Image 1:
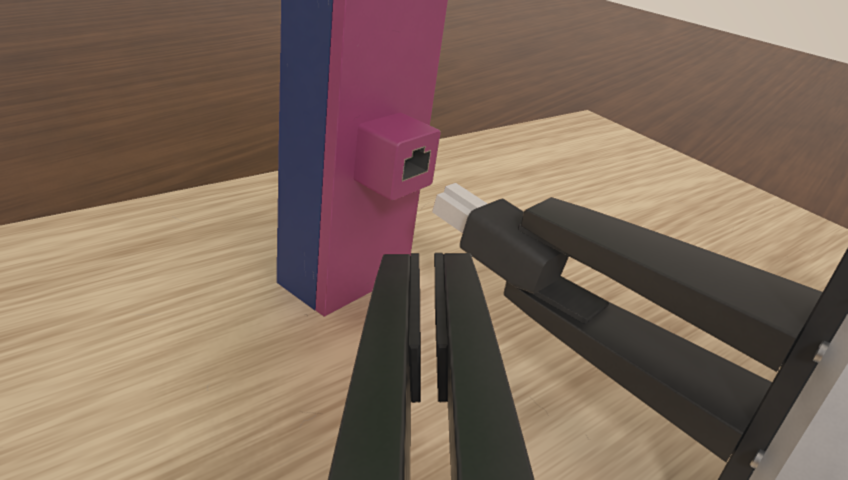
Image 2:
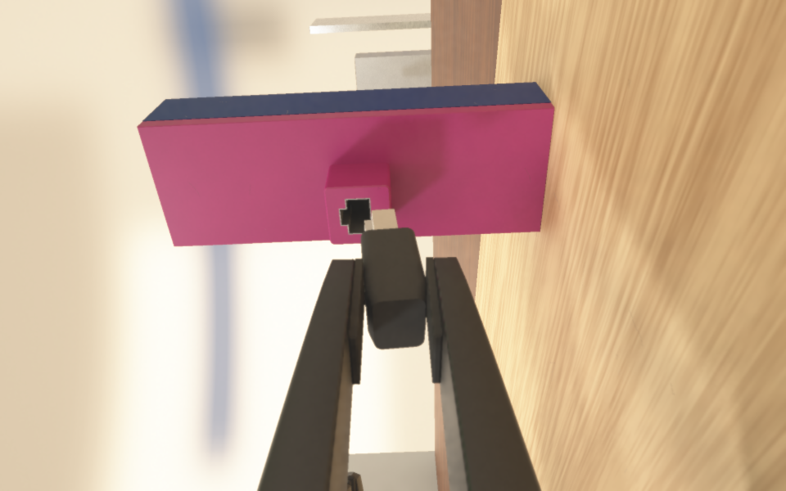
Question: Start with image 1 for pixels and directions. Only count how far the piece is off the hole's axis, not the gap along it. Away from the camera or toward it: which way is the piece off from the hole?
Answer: away
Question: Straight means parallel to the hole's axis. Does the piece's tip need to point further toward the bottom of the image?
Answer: Yes
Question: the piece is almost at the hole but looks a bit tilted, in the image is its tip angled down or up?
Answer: its tip is angled up.
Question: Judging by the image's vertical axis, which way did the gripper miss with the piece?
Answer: Down
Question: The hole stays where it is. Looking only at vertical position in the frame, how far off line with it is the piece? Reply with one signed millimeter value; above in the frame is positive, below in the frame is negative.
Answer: -5 mm
